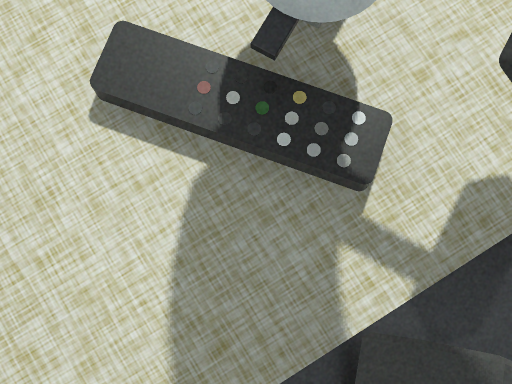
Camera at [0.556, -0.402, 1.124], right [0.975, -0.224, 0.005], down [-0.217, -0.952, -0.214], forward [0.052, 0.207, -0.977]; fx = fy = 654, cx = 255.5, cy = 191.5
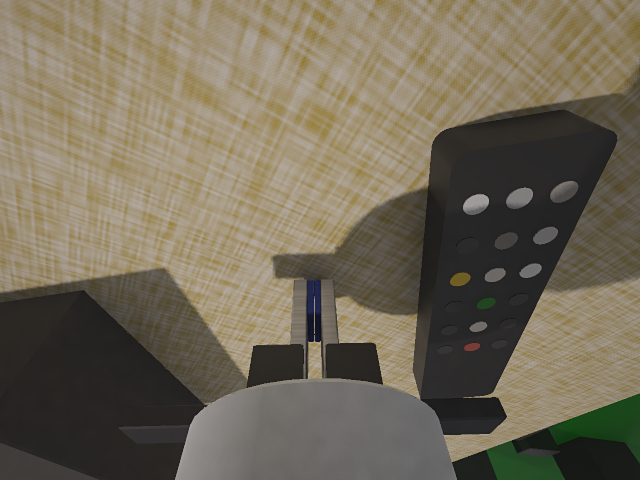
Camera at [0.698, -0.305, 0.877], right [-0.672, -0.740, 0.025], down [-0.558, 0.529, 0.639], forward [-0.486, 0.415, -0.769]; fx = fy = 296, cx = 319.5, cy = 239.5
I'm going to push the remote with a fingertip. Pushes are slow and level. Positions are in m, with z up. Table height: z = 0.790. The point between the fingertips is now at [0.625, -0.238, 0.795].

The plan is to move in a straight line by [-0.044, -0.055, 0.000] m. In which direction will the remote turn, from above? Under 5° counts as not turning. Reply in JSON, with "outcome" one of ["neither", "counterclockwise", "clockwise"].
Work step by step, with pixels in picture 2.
The push goes from [314, 294] to [479, 284].
In picture 2, it goes mostly right.
The center of mass is at [471, 305]. Projected to the push's height, it's at [468, 299].
The push's line passes above the center of mass.
Pushing right, above the center of mass, turns it clockwise.
Answer: {"outcome": "clockwise"}
